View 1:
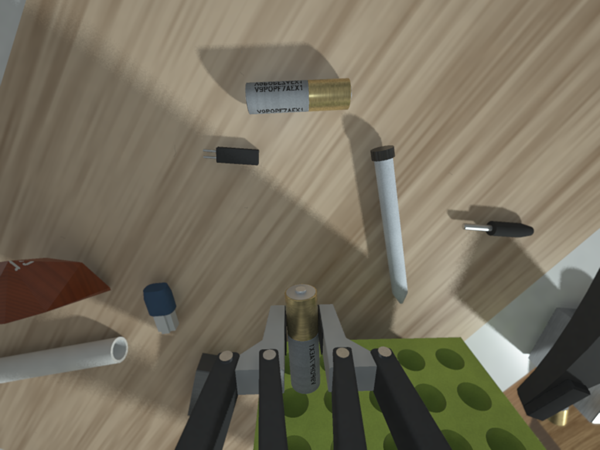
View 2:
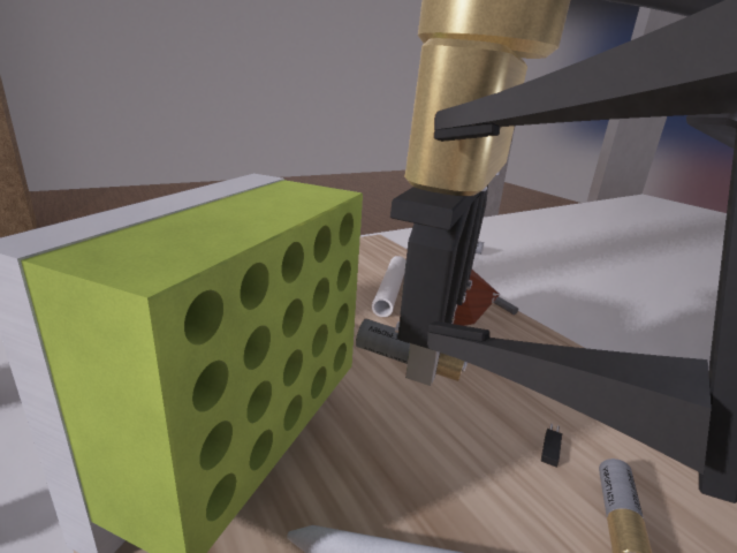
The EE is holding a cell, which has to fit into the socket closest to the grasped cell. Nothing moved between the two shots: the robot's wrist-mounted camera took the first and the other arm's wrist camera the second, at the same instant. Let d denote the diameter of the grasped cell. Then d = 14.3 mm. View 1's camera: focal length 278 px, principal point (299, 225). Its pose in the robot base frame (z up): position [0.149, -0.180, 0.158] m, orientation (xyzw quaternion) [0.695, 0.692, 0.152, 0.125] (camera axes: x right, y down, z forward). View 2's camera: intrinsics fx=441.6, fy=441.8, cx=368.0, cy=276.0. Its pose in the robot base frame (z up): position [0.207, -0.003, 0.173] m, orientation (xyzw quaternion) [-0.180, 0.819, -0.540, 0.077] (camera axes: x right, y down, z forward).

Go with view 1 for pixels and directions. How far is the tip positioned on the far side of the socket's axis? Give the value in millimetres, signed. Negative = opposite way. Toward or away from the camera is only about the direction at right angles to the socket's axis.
1.2
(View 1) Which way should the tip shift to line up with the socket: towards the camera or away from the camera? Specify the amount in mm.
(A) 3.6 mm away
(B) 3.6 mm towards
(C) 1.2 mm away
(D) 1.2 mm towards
D
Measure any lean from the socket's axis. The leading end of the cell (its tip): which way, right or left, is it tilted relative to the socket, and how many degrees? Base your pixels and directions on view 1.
Right, 3°
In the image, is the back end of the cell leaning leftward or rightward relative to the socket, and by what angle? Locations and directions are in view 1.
Leftward, 3°
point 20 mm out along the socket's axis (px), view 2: (379, 328)
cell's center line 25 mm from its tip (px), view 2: (410, 348)
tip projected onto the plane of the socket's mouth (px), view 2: (336, 325)
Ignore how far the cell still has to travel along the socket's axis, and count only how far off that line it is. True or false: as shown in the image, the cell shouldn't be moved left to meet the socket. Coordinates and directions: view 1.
False
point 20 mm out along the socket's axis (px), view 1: (293, 373)
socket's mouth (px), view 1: (293, 401)
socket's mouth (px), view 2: (342, 318)
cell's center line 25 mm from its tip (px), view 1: (303, 339)
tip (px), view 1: (305, 381)
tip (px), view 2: (360, 332)
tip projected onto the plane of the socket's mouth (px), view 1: (305, 399)
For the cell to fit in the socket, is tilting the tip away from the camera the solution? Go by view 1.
Yes
